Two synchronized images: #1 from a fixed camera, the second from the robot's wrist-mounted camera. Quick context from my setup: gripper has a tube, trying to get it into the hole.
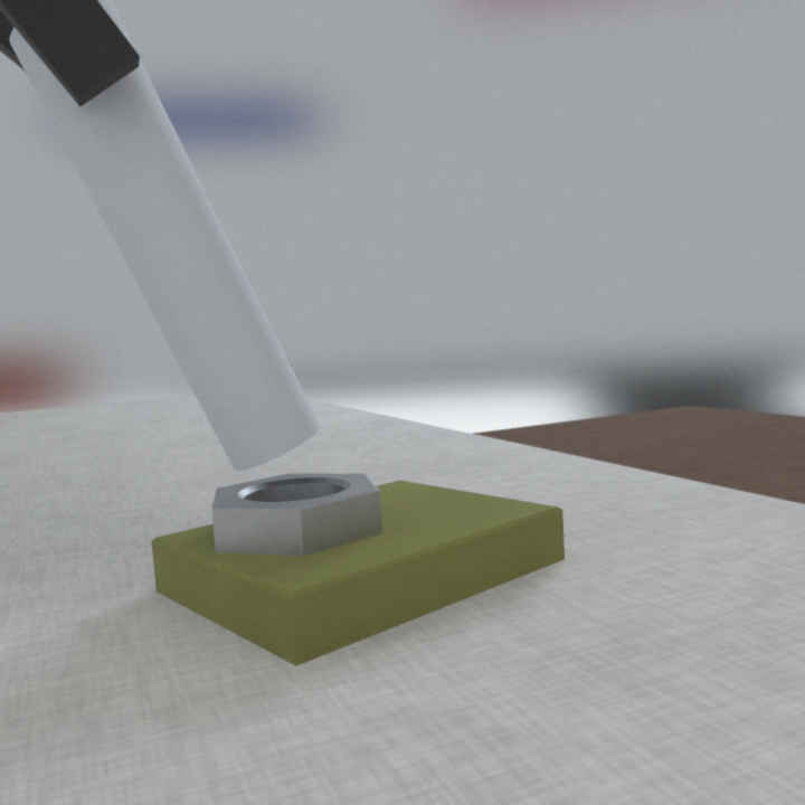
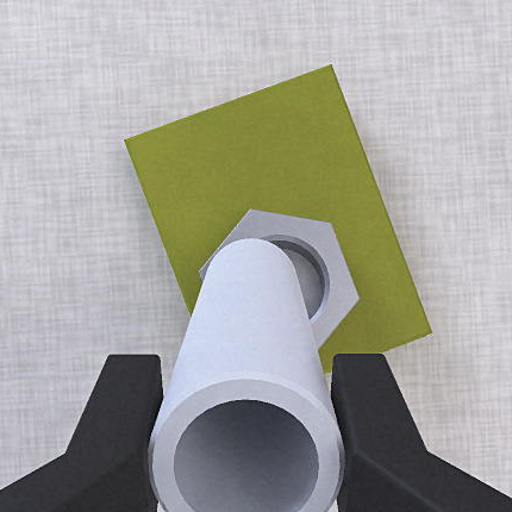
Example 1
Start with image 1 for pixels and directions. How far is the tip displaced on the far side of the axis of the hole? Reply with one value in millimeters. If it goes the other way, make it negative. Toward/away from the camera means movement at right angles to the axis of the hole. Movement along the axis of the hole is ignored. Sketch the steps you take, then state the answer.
Tip at (277, 447), hole at (294, 488)
Gap along the axis ≈ 11.8 mm
Pushed straight in, it lands at (280, 484)
Its miss has a component of 5.6 px further from the camera
Scale that way ≈ 0.64 px/mm
Offset = 5.6 / 0.64 = 8.8 mm
So: 8.8
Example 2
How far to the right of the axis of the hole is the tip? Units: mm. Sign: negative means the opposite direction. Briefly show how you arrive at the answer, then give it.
Tip at (277, 447), hole at (294, 488)
Gap along the axis ≈ 11.8 mm
Pushed straight in, it lands at (280, 484)
Its miss has a component of 14.1 px to the left
Scale that way ≈ 3.32 px/mm
Offset = 14.1 / 3.32 = 4.2 mm
So: -4.2
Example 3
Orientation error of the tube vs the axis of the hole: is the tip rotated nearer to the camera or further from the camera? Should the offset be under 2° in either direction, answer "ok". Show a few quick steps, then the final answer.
If it were straight, the tube would be seen about 82° from end-on
It's seen about 79° from end-on
Its rear end leans 82 - 79 = 3° nearer to the camera, so its tip points further from the camera
So: further
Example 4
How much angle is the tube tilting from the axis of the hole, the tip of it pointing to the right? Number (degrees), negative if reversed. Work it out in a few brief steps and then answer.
Tip at (277, 447)
50 mm back along its center line: (201, 298)
If it were straight, that would be at (264, 283)
The difference has a component of 63.2 px to the left
At about 3.42 px/mm, that's 63.2 / 3.42 = 18.5 mm
Its rear end leans asin(18.5 / 50) = 22° that way, so its tip points to the right
So: 22
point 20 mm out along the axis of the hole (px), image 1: (289, 422)
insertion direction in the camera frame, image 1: [0.06, 0.99, 0.10]
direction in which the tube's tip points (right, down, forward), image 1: [0.41, 0.89, 0.21]
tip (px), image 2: (251, 285)
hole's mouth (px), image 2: (279, 285)
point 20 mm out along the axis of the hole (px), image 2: (282, 272)
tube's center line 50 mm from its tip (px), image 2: (250, 325)
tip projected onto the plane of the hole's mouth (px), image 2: (251, 292)
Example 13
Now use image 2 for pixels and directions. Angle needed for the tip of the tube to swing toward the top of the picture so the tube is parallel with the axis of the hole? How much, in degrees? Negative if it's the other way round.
-22
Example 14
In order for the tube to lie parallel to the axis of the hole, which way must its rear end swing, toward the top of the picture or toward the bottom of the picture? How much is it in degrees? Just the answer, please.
up, 22°
